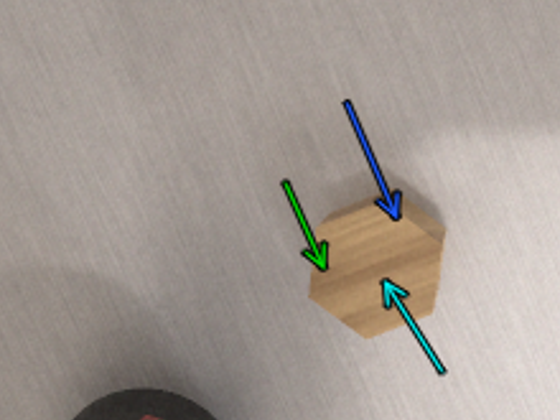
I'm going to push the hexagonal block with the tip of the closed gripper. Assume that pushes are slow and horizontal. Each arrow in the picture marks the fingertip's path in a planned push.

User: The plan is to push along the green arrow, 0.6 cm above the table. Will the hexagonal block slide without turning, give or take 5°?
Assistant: No.
